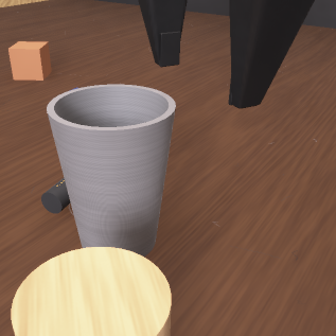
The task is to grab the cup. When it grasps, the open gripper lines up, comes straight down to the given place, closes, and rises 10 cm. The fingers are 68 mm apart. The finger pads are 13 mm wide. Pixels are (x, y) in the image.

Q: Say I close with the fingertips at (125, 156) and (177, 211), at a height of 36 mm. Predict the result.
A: It's held firmly, and lifts cleanly.
